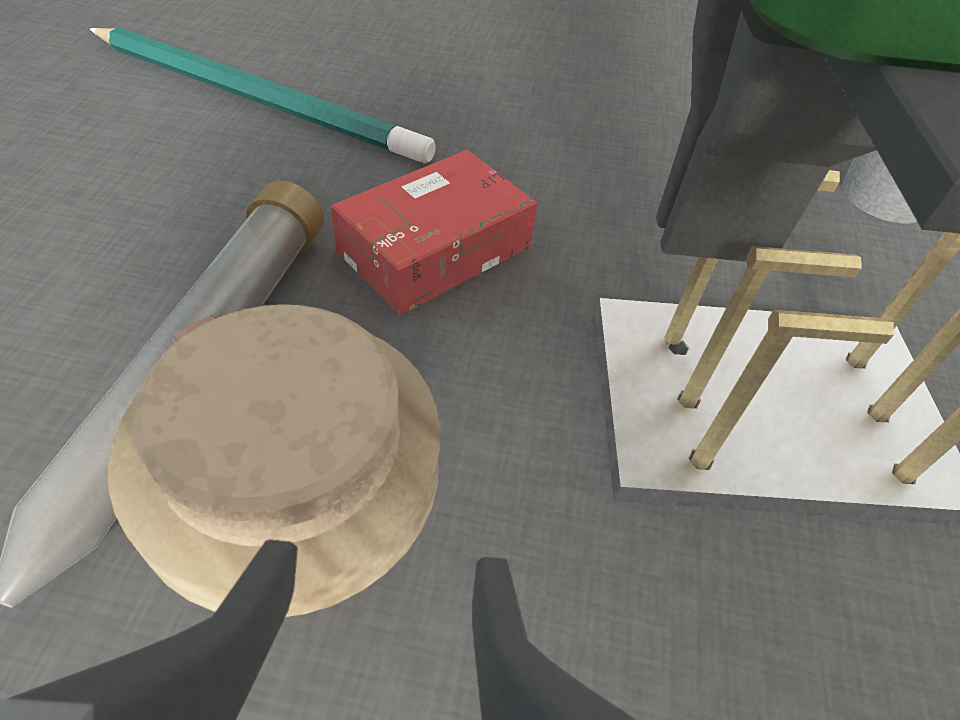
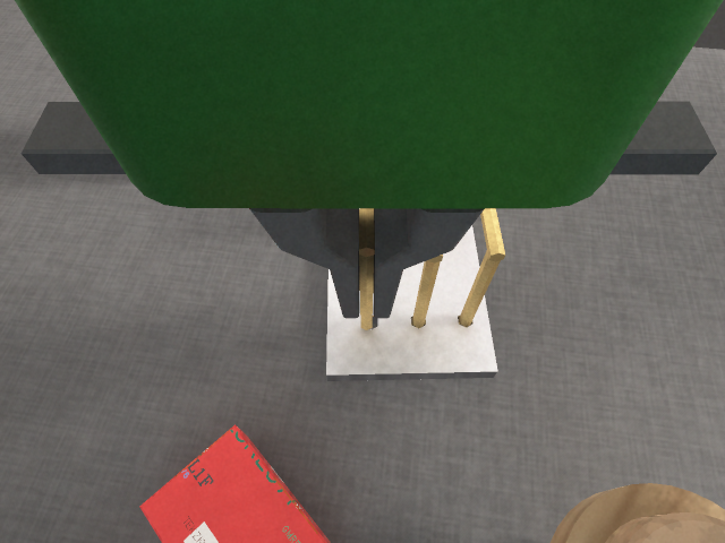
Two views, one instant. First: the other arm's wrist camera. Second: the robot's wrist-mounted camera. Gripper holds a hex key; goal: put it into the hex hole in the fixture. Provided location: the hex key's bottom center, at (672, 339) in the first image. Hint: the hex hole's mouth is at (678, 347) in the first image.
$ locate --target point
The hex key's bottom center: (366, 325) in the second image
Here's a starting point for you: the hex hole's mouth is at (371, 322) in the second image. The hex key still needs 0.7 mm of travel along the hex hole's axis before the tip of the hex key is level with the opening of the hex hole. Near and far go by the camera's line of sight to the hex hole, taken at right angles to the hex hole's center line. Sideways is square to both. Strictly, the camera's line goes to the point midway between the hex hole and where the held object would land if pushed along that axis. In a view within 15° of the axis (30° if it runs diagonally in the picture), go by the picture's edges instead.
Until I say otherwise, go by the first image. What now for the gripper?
Move the hex key 2 mm right and 1 mm towards the camera. Then push it straight in.
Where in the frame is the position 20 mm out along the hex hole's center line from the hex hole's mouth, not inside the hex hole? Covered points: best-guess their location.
(705, 286)
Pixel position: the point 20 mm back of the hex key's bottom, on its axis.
(699, 278)
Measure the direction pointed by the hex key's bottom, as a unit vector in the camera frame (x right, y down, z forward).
[-0.07, 0.64, 0.77]
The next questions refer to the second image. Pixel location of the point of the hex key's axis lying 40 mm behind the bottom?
(366, 260)
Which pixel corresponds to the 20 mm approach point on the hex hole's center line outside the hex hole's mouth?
(372, 293)
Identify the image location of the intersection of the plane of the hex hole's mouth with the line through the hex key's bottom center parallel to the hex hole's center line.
(366, 325)
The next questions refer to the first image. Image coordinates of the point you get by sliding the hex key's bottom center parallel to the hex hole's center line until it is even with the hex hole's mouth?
(671, 341)
